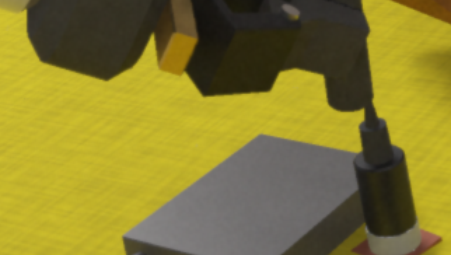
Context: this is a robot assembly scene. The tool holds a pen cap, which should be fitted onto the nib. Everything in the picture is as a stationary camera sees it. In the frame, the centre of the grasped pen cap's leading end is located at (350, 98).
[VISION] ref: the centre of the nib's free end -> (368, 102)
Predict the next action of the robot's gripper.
Tilt the pen cap's rear end 3.0 deg left and 7.6 deg away from the camera, pivoting on its leading end. Move the pen cap 4 mm right and 2 mm towards the camera. Then slide it straight on.
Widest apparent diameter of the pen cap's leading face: 47 px
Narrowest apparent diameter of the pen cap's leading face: 27 px
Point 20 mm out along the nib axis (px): (355, 36)
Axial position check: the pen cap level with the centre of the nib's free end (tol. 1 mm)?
Yes
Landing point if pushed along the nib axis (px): (351, 102)
